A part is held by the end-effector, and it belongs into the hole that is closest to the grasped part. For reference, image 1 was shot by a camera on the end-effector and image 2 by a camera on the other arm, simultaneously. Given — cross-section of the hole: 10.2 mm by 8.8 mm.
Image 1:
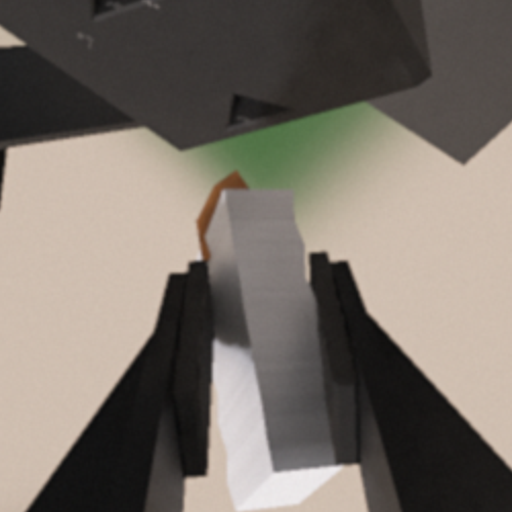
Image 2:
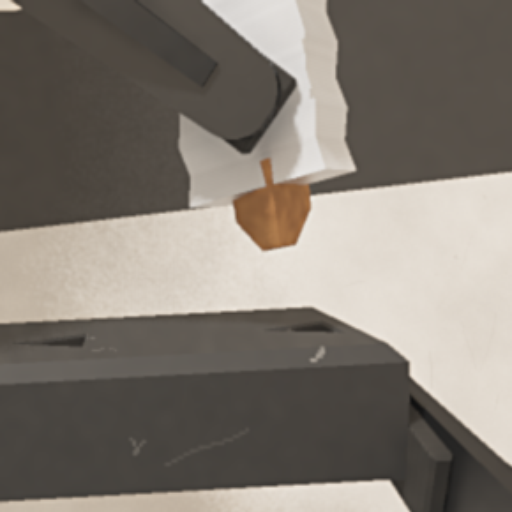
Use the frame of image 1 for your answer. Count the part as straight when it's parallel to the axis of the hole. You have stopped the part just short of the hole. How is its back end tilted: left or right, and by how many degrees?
Right, 4°
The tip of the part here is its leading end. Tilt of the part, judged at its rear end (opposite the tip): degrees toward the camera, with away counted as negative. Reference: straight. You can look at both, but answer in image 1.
10°
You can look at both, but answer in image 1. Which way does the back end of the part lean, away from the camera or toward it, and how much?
Toward the camera, 10 degrees.
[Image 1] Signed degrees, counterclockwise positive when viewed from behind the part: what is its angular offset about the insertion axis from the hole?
-39
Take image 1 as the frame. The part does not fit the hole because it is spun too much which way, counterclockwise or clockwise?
clockwise
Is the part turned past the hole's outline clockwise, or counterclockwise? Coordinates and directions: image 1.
clockwise
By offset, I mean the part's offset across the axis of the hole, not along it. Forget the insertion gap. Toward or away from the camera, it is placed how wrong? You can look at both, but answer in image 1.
Too much toward the camera
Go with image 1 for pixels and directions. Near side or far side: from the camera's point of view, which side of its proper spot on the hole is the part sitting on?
Near side
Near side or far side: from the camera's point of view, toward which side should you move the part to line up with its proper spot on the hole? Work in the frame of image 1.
Far side
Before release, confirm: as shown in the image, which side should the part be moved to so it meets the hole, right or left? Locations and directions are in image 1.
Right
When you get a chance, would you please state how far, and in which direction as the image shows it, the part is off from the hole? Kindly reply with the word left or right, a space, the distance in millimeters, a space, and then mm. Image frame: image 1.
left 3.7 mm
